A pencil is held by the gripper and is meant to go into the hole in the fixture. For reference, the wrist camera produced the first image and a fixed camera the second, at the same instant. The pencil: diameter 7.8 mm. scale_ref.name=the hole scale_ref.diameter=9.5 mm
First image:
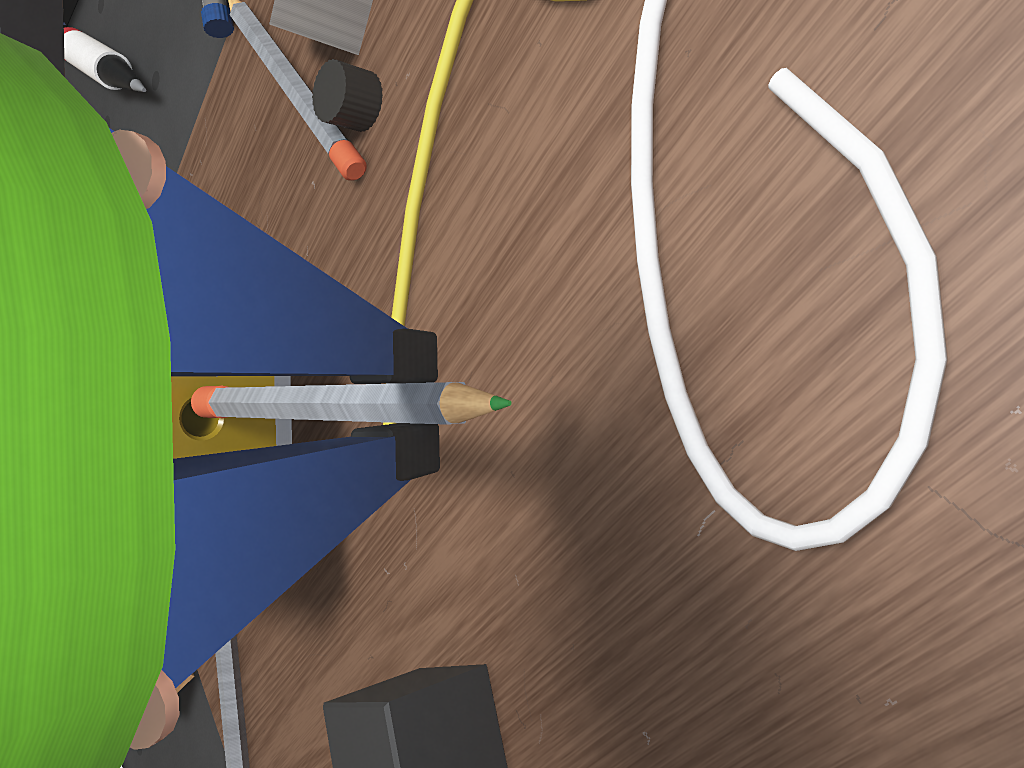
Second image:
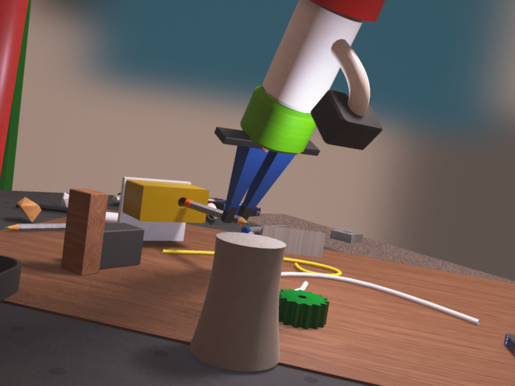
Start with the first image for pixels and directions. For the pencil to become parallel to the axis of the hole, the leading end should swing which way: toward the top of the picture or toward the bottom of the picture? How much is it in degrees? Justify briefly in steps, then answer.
Leading end at [205, 401]
50 mm back along its center line: [311, 402]
If it were straight, that would be at [315, 401]
The difference has a component of 1.2 px toward the bottom of the picture
At about 4.96 px/mm, that's 1.2 / 4.96 = 0.2 mm
Its back end leans asin(0.2 / 50) = 0° that way
=> 0°
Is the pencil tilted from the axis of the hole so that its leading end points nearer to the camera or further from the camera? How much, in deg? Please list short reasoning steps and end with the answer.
If it were straight, the pencil would be seen about 24° from end-on
It's seen about 23° from end-on
Its back end leans 24 - 23 = 1° nearer to the camera, so its leading end points further from the camera
=> 1° further
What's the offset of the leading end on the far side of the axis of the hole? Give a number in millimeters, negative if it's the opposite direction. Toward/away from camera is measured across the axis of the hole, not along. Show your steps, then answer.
The first image: leading end at [205, 401], hole at [202, 417]
The second image: leading end at [187, 203], hole at [182, 202]
Let g be the gap along the axis, d the offset away from the first image's camera, and s the offset downward in the first image
s ≈ -3.9 mm
In the first image it looks 0.5 mm out along the axis: 0.41 g + 0.91 d + 0.02 s = 0.5
In the second image it looks -1.1 mm across the axis (down is positive): 0.98 d + 0.21 s = -1.1
Solving: g = 2.0 mm, d = -0.3 mm
=> -0.3
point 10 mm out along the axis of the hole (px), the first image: [220, 418]
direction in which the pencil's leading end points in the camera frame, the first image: [-0.71, 0.01, 0.71]
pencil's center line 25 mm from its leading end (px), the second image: [200, 207]
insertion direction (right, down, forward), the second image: [-0.59, -0.17, 0.79]
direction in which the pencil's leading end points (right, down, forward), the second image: [-0.59, -0.15, 0.80]
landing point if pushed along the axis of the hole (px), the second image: [186, 202]
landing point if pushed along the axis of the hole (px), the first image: [201, 401]
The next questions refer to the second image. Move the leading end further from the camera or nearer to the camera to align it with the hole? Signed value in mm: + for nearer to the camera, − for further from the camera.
3.8
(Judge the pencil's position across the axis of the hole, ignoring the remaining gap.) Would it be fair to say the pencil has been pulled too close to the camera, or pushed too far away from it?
pushed
